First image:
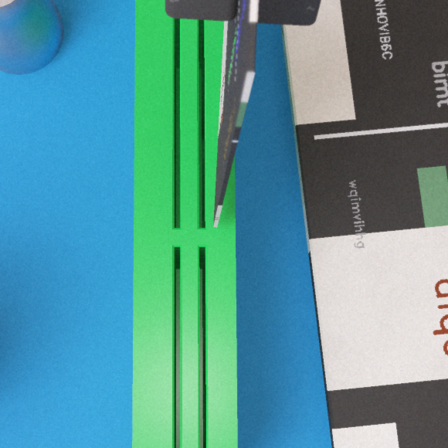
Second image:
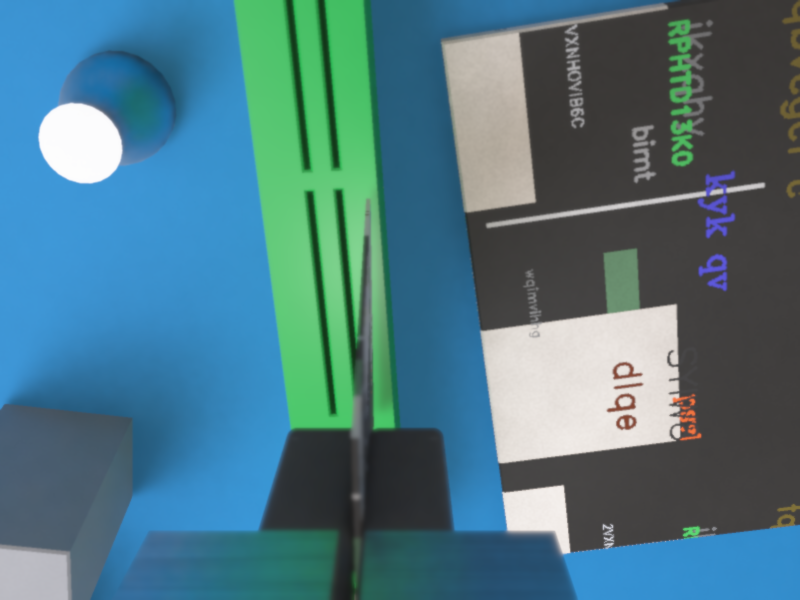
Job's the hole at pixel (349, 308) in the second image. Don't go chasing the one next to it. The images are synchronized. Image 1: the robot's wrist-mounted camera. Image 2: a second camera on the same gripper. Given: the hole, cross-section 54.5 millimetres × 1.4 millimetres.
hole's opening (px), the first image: (201, 116)
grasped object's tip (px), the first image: (221, 116)
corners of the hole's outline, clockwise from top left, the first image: (198, 13), (204, 13), (205, 223), (199, 223)
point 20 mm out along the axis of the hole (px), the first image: (203, 84)
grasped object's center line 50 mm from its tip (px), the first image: (238, 11)
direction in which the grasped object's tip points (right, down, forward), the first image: [-0.02, 0.13, 0.99]
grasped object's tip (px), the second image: (370, 316)
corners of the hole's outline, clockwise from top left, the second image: (335, 194), (342, 194), (362, 410), (356, 410)
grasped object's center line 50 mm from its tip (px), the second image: (365, 451)
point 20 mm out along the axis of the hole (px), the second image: (344, 354)
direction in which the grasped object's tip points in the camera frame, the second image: [-0.01, -0.43, 0.90]
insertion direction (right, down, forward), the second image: [0.00, -0.44, 0.90]
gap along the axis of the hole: 2.7 mm
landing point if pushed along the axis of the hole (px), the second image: (370, 311)
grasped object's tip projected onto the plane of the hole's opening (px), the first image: (220, 120)
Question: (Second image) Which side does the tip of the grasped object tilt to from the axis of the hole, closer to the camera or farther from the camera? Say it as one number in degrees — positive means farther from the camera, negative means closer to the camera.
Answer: 1
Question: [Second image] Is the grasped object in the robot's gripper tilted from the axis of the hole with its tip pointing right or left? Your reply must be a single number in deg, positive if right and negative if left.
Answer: -1
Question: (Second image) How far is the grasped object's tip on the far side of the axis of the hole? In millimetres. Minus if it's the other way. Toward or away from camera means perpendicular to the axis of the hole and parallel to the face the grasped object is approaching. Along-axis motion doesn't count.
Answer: 0.2
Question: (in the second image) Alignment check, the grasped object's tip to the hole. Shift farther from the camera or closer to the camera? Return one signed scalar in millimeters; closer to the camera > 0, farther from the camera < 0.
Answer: 0.2
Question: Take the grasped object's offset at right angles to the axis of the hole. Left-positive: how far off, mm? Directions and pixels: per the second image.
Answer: -4.6 mm
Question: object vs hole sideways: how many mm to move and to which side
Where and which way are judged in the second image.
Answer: 4.6 mm, left
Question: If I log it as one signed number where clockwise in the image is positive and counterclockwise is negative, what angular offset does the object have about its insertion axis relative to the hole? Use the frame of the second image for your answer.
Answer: 3°
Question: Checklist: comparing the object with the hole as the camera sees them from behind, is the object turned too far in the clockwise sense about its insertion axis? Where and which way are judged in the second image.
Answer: Yes
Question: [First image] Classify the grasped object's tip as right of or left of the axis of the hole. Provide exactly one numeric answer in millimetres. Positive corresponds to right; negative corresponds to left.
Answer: 4.6
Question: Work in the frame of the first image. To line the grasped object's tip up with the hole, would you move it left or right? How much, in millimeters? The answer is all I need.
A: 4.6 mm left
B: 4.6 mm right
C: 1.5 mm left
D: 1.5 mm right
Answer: A
